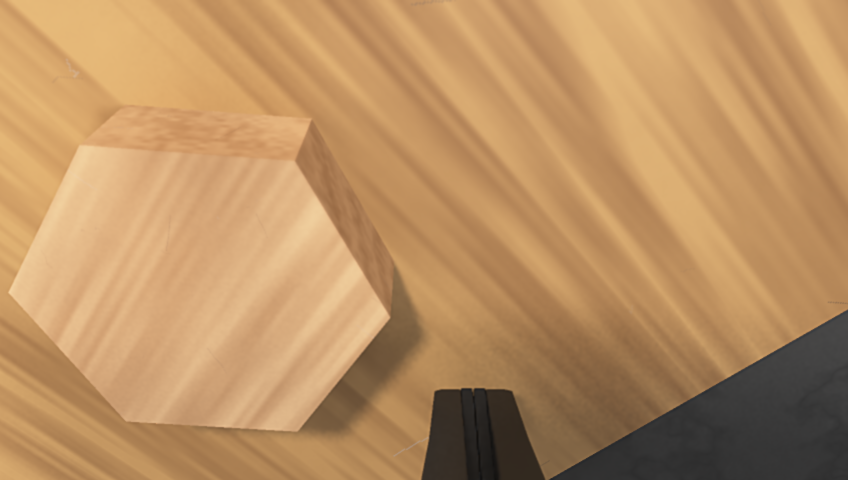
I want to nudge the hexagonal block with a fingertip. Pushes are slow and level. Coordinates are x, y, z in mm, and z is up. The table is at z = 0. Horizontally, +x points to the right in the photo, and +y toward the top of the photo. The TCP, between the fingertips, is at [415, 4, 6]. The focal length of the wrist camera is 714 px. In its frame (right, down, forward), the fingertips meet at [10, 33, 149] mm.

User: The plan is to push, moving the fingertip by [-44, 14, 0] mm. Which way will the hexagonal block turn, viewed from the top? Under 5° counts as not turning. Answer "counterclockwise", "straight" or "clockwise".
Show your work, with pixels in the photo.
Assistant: The push goes from [472, 399] to [255, 345].
In the photo, it goes mostly left.
The center of mass is at [215, 275]. Projected to the push's height, it's at [219, 266].
The push's line passes below the center of mass.
Pushing left, below the center of mass, turns it clockwise.
Answer: clockwise

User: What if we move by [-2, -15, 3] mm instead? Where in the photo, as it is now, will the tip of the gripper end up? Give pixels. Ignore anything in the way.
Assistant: [461, 461]

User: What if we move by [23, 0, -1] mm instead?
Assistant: [580, 396]
